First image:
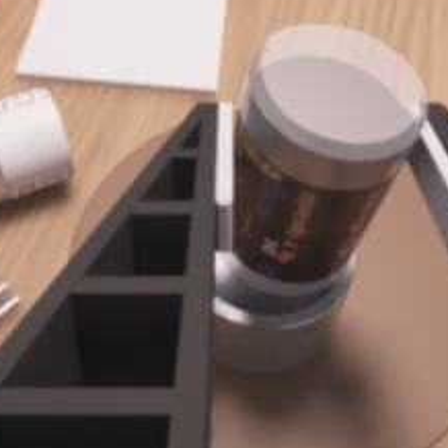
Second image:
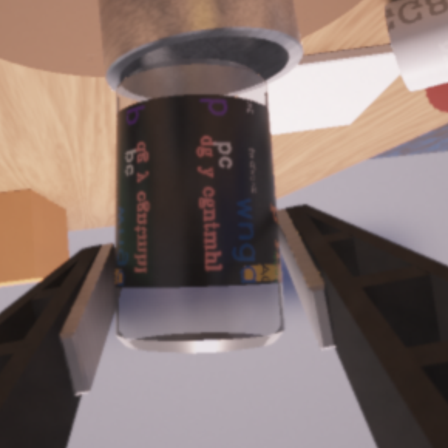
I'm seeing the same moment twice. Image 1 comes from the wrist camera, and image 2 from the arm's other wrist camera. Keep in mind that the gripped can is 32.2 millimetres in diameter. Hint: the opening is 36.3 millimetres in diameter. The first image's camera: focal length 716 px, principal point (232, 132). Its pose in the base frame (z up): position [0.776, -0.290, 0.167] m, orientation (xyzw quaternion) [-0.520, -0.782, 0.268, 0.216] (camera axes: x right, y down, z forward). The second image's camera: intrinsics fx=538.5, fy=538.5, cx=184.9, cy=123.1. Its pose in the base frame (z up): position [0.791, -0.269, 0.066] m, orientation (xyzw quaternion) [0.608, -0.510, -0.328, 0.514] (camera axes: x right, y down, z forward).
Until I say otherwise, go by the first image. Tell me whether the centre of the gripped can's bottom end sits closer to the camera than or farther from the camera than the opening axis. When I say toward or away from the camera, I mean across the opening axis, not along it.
Farther

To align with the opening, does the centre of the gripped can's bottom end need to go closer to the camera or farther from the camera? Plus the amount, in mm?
1.6 mm closer

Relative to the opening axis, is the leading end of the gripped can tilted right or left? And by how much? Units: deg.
5.5° left

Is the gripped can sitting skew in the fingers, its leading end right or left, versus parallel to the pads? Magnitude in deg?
8.9° left
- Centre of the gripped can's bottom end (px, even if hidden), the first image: (280, 235)
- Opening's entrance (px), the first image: (266, 242)
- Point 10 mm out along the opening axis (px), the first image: (270, 218)
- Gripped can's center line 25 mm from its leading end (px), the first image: (306, 170)
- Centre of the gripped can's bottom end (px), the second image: (191, 83)
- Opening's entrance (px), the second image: (204, 72)
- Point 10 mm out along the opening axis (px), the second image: (211, 117)
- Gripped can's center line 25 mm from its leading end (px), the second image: (195, 199)
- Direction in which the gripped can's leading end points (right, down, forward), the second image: [-0.03, -0.97, 0.26]
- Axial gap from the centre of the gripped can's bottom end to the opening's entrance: 1.5 mm
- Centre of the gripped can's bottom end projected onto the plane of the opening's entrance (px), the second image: (190, 76)
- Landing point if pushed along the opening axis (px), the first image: (279, 238)
